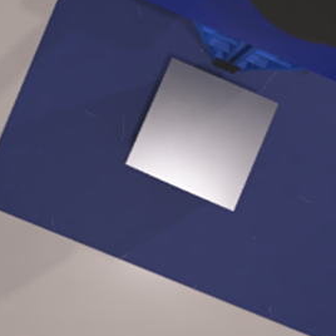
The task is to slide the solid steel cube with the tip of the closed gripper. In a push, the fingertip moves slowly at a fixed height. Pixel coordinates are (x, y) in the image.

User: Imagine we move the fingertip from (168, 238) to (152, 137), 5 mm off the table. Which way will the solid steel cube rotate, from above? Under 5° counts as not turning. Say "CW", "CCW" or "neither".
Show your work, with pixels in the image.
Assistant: In the image, it goes mostly up.
The center of mass is at (197, 134).
The push's line passes left of the center of mass.
Pushing up, left of the center of mass, turns it clockwise.
Answer: CW
